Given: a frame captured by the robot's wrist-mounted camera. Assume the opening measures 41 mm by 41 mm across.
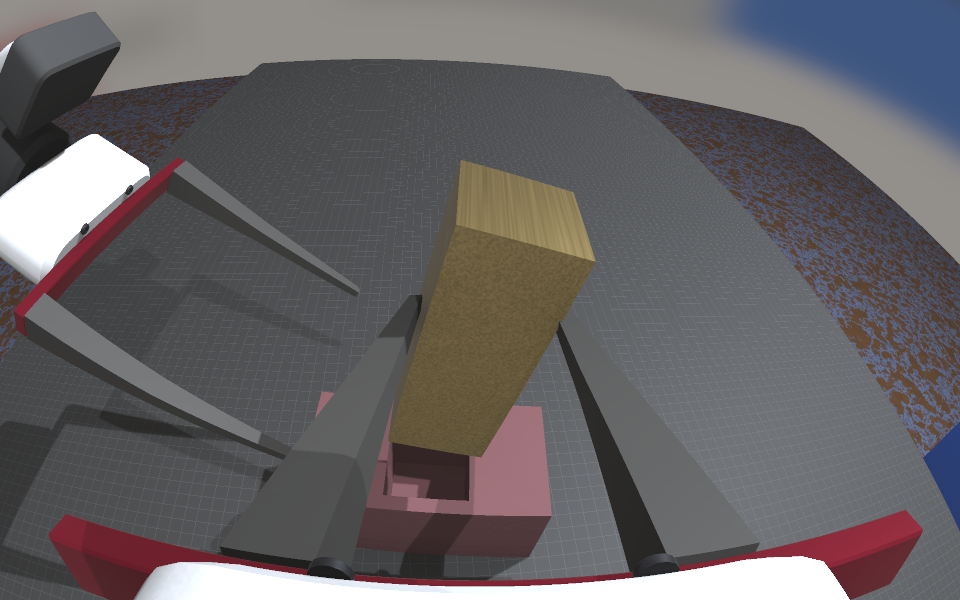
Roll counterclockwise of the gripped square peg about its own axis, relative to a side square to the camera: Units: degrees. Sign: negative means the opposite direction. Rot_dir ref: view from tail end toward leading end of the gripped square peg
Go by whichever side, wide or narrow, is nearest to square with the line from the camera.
15

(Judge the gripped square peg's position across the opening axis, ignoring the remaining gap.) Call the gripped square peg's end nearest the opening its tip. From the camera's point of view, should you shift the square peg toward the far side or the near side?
The far side

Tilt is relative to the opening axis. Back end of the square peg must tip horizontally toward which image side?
Left

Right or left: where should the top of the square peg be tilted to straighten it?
left

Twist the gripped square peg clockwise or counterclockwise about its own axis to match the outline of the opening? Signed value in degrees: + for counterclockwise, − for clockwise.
0
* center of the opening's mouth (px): (428, 461)
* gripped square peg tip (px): (437, 411)
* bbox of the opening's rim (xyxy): [382, 425, 470, 500]
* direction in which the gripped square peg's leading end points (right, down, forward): [-0.29, 0.72, 0.63]
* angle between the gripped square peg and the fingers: 69°
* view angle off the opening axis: 30°
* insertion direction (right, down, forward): [-0.09, 0.75, 0.66]
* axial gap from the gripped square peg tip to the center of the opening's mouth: 48.2 mm
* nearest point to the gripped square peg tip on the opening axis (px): (429, 405)
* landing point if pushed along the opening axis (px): (435, 467)
